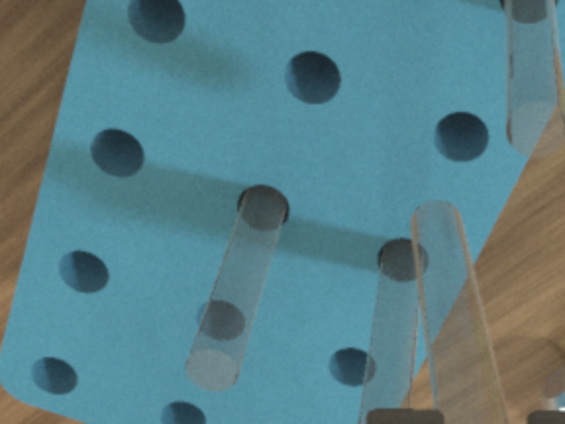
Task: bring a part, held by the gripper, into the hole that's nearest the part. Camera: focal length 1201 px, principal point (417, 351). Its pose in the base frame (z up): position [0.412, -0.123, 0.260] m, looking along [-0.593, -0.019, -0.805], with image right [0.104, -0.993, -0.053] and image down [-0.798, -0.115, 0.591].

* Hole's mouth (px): (461, 137)
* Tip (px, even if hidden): (436, 222)
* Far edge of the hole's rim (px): (459, 162)
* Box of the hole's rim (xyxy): [433, 111, 489, 162]
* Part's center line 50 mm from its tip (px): (463, 373)
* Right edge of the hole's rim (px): (489, 139)
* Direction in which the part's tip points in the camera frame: [-0.05, -0.47, 0.88]
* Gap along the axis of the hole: 35.5 mm
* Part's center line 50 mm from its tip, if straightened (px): (419, 420)
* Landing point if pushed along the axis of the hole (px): (443, 125)
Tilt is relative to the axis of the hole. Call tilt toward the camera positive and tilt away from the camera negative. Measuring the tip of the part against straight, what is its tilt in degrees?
-9°
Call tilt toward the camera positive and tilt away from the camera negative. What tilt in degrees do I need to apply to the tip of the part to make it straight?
+9°
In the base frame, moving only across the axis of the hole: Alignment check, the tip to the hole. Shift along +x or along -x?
-x
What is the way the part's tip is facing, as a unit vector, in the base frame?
[-0.15, 0.09, -0.98]
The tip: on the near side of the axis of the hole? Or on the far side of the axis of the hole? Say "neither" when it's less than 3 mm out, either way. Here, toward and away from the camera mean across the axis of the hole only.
neither
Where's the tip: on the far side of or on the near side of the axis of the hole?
Near side
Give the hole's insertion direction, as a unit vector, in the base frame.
[0.00, 0.00, -1.00]
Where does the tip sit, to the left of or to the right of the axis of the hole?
Left
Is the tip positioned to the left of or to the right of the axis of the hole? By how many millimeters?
Left, 3.4 mm
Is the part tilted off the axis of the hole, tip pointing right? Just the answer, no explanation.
No
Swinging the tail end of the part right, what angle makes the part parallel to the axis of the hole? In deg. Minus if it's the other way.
-6
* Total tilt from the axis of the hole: 10°
